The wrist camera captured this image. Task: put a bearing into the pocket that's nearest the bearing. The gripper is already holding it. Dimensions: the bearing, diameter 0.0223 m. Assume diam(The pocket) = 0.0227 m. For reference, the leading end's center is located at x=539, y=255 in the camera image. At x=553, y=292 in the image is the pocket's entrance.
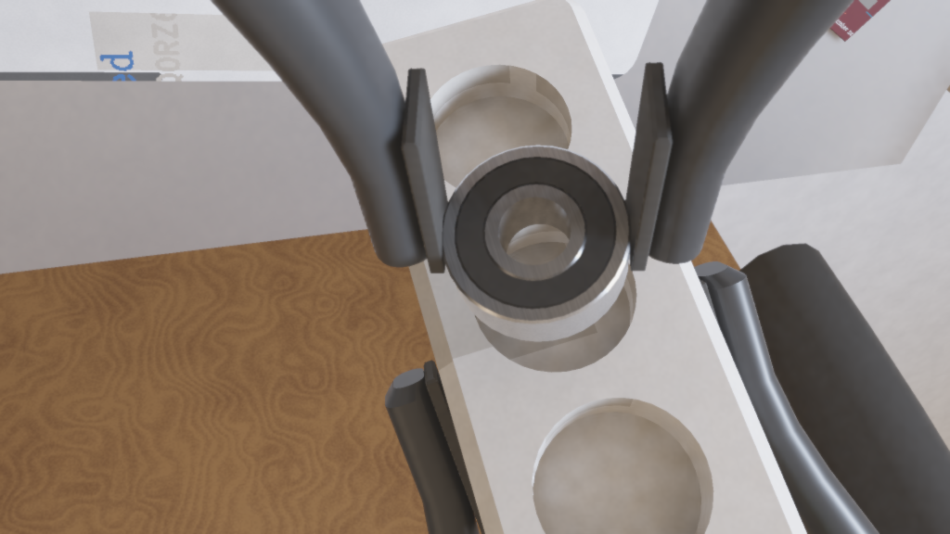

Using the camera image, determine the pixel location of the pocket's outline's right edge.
x=636, y=293
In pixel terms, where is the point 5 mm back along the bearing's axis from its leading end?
x=536, y=242
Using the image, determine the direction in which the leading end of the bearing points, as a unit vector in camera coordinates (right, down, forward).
[0.12, 0.32, 0.94]
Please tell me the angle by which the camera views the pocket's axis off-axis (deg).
20
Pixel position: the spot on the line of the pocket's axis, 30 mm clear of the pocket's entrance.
x=557, y=196
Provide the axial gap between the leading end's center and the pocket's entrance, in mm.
11.5
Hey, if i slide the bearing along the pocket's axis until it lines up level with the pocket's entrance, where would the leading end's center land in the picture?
x=539, y=286
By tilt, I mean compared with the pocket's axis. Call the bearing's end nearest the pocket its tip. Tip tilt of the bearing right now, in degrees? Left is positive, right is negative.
-4°
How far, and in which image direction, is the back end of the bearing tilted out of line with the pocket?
4° to the left
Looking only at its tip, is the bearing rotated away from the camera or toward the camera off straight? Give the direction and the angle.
Away from the camera, 3°
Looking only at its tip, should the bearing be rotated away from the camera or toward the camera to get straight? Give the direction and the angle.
Toward the camera, 3°
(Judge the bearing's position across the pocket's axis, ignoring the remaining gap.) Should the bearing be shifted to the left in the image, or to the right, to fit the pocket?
It should be shifted to the right.
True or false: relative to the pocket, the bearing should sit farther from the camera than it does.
False
